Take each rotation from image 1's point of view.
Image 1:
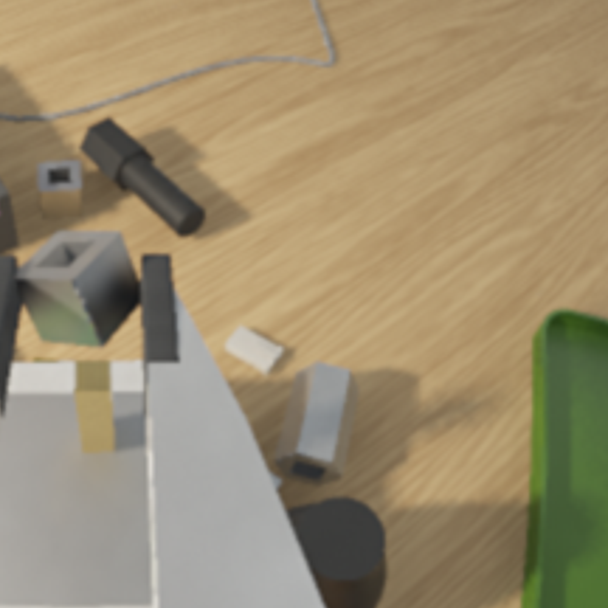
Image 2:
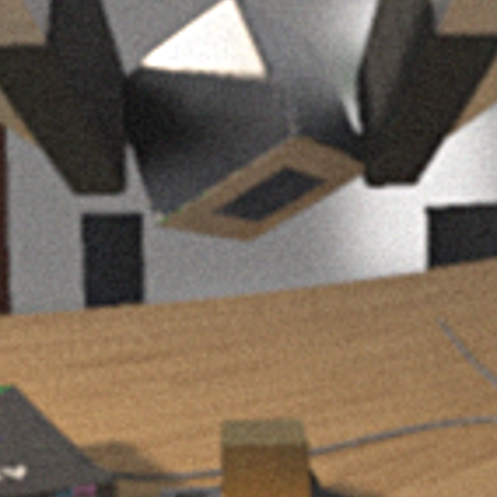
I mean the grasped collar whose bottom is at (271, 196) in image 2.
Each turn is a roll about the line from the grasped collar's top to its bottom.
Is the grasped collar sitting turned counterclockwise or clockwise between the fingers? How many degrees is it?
34° clockwise
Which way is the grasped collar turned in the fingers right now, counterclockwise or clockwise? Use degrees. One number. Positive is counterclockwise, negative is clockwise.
-34
